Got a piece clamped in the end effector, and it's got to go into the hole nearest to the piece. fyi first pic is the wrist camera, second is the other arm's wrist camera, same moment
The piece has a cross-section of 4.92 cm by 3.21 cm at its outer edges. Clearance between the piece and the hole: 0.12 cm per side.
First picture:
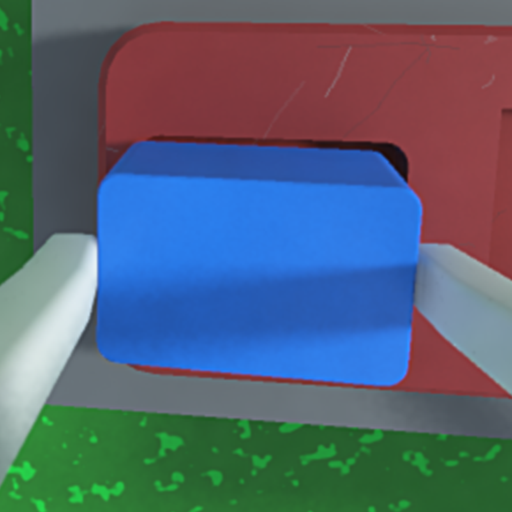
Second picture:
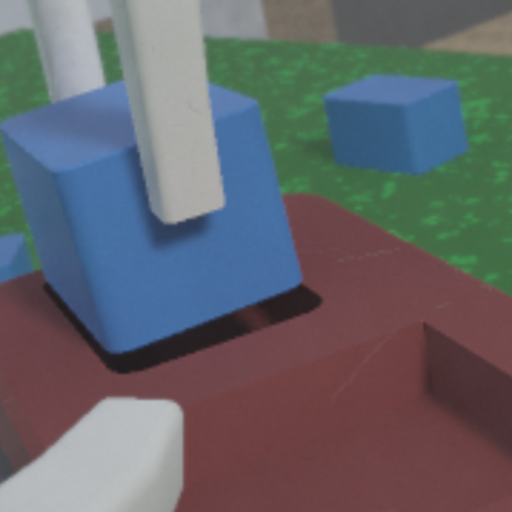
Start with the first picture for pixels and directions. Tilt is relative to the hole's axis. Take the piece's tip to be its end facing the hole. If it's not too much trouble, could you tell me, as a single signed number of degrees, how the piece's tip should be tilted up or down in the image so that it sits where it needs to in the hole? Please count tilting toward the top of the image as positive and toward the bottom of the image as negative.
-2.3°
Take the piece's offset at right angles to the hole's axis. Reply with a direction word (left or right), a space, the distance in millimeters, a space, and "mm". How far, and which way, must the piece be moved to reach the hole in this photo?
right 3.1 mm
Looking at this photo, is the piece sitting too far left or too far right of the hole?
It's sitting too far left.
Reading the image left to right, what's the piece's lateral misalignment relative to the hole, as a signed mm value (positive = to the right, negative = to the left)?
-3.1 mm
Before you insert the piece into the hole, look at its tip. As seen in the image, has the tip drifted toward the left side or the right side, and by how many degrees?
The right side, 1.5 degrees
